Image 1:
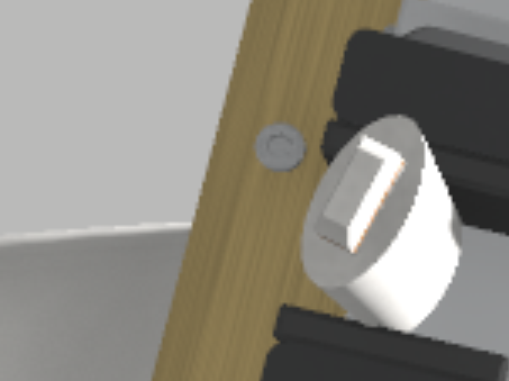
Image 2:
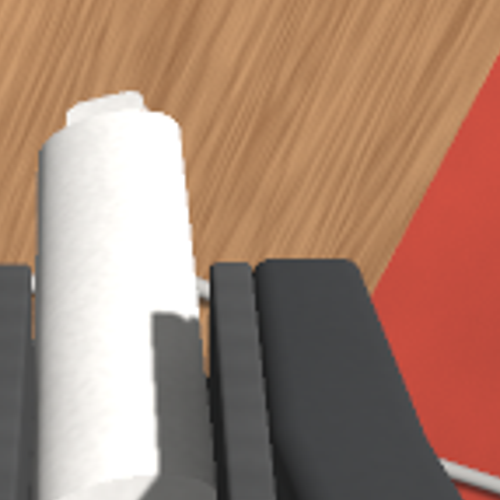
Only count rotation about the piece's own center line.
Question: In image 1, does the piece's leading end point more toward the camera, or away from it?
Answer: toward

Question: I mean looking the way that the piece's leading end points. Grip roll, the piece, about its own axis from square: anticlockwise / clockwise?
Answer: anticlockwise

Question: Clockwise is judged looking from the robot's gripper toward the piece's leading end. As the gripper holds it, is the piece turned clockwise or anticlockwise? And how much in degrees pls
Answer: anticlockwise, 14°

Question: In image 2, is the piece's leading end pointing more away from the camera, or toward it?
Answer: away

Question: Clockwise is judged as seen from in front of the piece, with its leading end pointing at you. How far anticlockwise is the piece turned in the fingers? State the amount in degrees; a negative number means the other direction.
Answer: -14
